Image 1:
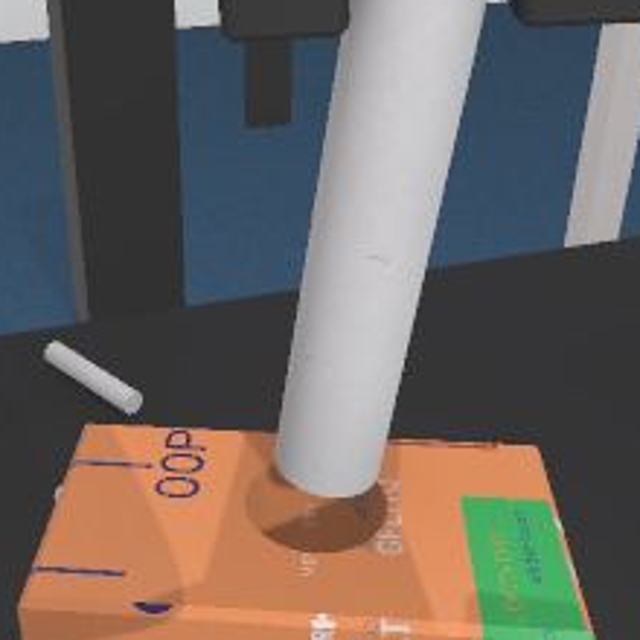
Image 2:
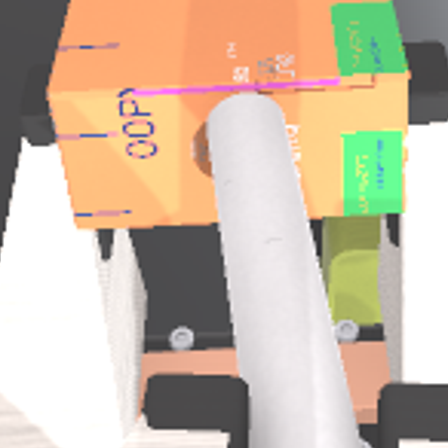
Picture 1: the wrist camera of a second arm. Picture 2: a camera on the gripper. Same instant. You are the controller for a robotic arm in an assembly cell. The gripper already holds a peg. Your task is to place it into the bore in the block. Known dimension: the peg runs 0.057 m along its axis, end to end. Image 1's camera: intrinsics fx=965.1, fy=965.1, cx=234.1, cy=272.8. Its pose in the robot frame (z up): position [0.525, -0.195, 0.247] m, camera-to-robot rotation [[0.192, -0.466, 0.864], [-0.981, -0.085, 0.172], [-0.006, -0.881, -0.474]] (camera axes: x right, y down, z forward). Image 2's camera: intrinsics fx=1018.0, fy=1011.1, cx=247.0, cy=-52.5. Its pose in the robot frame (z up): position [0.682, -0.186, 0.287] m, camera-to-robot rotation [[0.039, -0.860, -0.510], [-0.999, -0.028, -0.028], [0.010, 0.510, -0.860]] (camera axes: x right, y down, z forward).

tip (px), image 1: [326, 461]
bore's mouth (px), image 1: [316, 501]
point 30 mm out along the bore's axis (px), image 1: [329, 197]
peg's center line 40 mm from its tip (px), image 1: [407, 46]
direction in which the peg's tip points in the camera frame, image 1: [-0.10, 0.87, 0.48]
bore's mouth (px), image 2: [241, 149]
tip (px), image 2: [245, 123]
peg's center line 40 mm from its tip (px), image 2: [296, 401]
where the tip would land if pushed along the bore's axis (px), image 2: [245, 119]
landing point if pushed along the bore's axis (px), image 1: [326, 467]
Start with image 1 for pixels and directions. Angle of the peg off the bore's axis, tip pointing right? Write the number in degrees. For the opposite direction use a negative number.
-6
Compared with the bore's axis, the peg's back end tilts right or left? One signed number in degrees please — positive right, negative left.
+6
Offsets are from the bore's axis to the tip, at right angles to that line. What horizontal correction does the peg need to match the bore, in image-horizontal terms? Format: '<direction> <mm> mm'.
left 0.8 mm
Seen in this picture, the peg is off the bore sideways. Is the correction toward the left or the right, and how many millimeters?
Toward the left, 0.8 mm
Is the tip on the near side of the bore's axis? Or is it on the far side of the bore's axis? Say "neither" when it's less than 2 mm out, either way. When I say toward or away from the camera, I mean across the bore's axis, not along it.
far side
